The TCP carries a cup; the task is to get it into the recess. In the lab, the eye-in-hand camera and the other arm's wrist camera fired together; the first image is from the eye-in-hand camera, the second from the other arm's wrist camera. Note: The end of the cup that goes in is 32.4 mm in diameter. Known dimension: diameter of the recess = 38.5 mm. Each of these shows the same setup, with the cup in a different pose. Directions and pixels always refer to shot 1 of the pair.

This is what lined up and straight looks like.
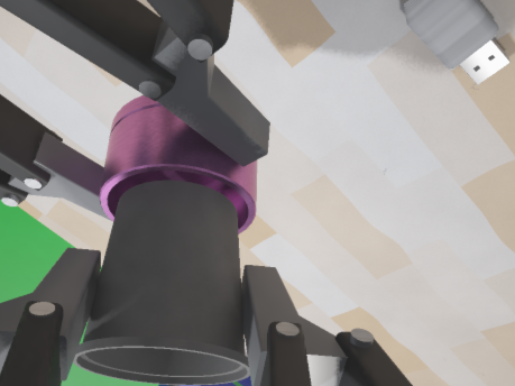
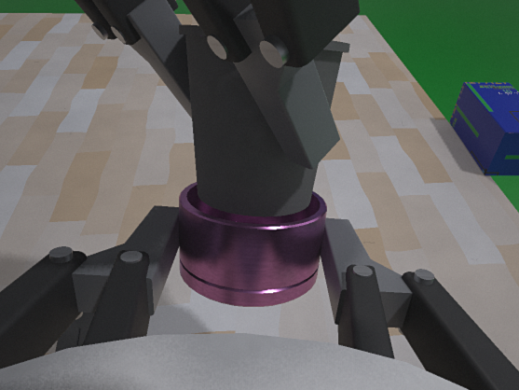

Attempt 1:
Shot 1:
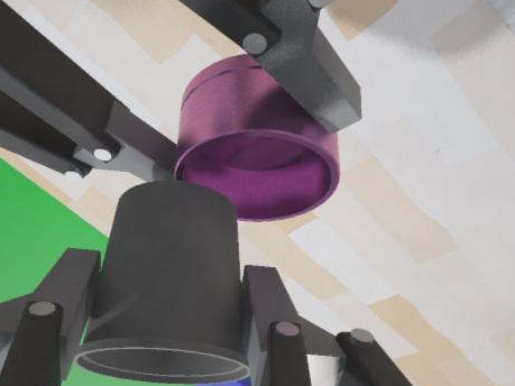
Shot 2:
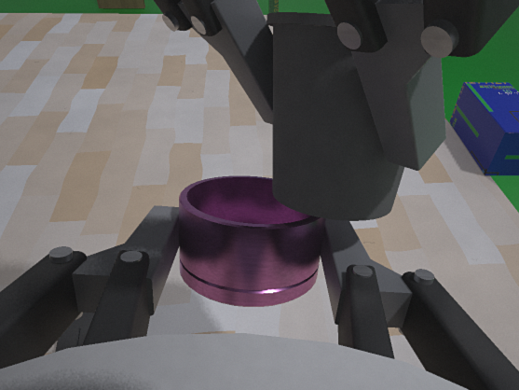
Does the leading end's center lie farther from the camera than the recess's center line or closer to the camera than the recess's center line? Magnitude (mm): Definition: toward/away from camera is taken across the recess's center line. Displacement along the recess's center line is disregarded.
farther, 9.6 mm

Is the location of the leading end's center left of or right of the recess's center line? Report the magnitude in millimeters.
left, 20.4 mm

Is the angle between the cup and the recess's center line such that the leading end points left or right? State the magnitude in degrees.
0 degrees

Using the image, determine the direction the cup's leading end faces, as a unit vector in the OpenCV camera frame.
[0.04, -0.91, 0.41]

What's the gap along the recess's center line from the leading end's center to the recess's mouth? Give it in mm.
4.8 mm

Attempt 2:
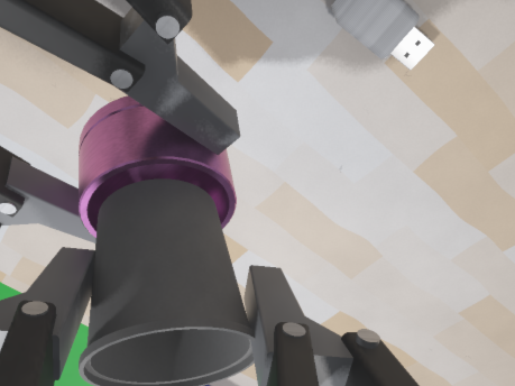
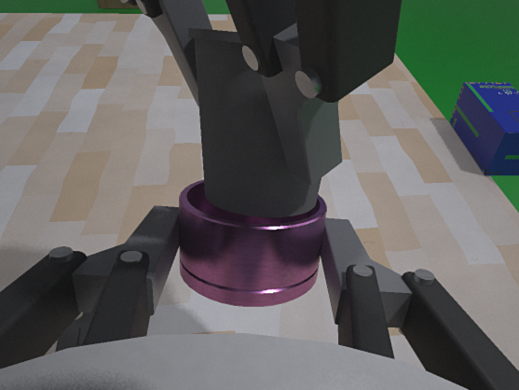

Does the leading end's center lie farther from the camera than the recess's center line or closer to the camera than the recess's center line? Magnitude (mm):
farther, 2.1 mm

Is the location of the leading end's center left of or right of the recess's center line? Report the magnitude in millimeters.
left, 0.5 mm

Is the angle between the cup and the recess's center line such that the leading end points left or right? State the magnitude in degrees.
0 degrees

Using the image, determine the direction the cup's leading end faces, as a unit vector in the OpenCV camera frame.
[-0.15, -0.85, 0.51]

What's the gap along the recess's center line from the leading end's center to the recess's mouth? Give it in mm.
0.2 mm
